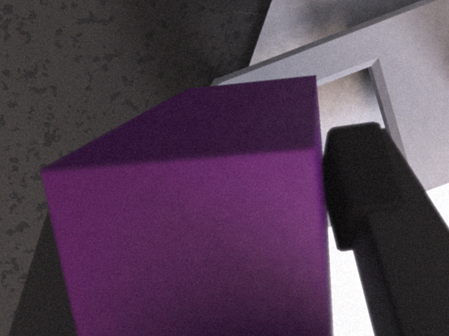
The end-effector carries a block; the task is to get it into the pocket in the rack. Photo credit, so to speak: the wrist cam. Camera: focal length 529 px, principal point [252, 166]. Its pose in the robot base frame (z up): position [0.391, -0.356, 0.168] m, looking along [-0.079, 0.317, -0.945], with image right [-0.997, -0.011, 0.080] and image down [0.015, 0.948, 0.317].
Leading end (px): [258, 145]
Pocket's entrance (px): [337, 135]
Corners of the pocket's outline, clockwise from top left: [270, 105], [373, 67], [401, 163], [304, 199]
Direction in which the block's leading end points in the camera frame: [0.12, -0.27, 0.96]
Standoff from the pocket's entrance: 28.5 mm
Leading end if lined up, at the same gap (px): [366, 168]
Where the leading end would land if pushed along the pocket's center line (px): [248, 115]
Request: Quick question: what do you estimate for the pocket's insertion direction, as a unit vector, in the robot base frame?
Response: [0.00, 0.00, -1.00]
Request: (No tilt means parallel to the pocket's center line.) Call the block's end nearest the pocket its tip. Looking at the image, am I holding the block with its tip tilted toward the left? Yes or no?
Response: No
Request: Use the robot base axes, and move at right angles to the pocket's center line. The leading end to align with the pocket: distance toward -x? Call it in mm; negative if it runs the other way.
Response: 25.0
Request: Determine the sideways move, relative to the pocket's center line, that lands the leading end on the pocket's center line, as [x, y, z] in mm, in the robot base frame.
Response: [-25.0, 5.8, 0.0]
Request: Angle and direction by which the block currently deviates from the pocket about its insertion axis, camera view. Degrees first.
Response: 13.4° clockwise
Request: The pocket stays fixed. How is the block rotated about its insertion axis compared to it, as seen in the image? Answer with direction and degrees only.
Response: clockwise 13.4 degrees
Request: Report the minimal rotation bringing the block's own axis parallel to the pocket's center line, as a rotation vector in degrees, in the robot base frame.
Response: [-3, -11, 0]
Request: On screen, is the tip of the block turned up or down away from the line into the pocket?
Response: down
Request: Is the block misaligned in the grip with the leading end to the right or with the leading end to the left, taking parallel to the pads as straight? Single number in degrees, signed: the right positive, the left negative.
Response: 11.5
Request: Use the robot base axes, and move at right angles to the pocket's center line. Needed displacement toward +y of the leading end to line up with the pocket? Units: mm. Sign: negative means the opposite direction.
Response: 5.8
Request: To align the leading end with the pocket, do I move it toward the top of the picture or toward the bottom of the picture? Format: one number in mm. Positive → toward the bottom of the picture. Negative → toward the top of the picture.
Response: 6.1
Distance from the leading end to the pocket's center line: 25.7 mm
